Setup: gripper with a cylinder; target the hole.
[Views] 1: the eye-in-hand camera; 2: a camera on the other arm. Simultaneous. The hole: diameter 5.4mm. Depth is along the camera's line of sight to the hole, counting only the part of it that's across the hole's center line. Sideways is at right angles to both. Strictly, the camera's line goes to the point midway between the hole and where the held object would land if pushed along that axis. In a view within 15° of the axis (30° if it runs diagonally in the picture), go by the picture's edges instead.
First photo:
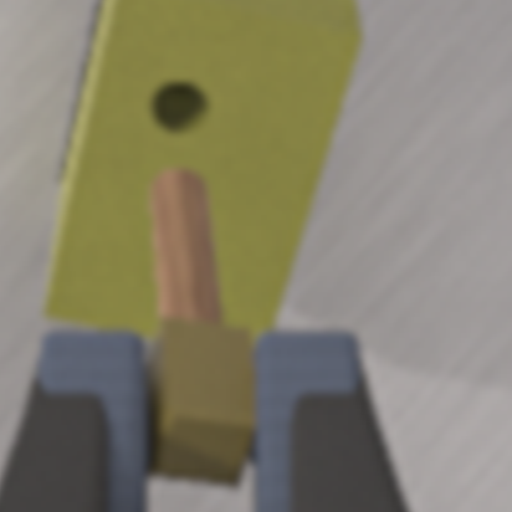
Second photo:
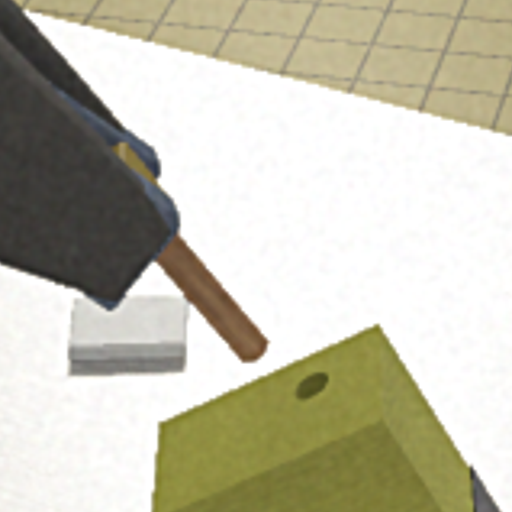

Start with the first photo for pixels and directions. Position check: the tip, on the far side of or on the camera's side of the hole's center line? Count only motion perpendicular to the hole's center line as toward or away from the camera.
Far side
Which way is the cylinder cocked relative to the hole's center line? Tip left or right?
Left
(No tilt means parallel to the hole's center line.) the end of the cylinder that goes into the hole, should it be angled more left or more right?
right
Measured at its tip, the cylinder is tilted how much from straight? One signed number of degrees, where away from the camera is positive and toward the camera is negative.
-4.8°
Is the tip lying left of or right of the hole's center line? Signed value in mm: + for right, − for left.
0.2
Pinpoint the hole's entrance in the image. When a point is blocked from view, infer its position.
(179, 107)
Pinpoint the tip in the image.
(178, 188)
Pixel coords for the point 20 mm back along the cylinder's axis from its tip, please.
(192, 324)
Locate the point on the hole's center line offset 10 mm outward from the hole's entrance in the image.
(178, 156)
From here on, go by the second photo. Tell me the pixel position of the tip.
(256, 352)
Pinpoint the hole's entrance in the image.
(311, 386)
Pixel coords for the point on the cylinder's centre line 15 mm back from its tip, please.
(193, 278)
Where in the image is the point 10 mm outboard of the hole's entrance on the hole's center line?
(276, 332)
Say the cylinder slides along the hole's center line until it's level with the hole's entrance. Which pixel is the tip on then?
(288, 400)
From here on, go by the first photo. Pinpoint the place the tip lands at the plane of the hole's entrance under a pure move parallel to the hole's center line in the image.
(180, 143)
